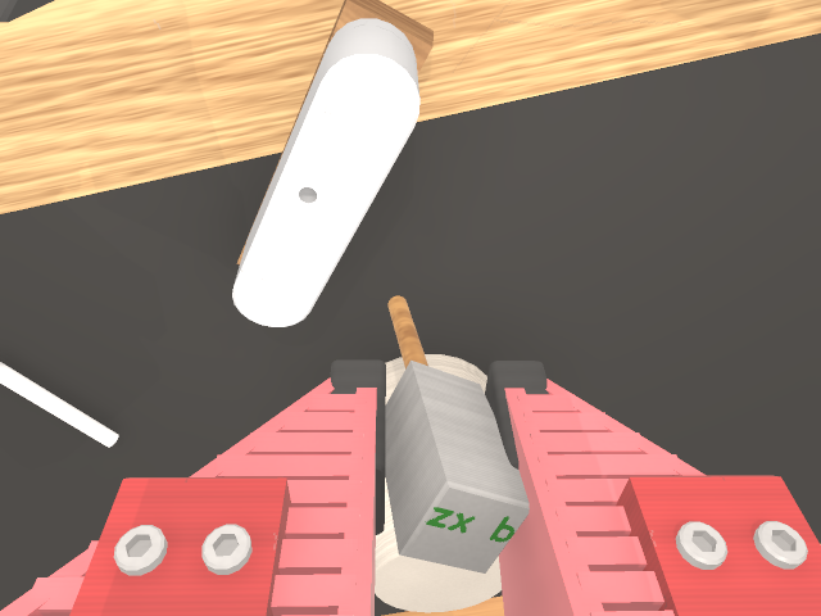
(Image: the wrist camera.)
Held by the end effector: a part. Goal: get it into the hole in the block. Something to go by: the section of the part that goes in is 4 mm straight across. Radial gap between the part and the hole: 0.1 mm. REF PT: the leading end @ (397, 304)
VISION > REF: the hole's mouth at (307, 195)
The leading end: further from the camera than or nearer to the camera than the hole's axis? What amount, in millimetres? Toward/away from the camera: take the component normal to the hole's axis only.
further, 8.9 mm
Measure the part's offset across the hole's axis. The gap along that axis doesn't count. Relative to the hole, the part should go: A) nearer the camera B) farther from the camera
A
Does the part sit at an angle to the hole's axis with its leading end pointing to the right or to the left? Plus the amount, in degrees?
left, 5.4°
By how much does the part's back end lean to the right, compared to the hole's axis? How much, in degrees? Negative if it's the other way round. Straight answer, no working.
5.4
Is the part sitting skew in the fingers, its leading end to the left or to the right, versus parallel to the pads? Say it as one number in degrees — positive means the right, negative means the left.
-7.1
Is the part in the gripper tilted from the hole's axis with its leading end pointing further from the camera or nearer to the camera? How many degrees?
further, 16.7°
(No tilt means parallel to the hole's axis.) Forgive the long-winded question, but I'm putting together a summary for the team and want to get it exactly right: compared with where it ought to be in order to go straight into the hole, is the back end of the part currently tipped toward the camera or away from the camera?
Toward
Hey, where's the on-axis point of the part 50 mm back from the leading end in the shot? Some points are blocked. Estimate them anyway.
(447, 465)
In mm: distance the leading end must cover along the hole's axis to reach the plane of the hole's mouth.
25.0 mm
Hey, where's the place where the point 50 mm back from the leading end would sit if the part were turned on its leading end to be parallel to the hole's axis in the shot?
(401, 529)
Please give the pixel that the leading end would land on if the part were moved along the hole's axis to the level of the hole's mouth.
(396, 234)
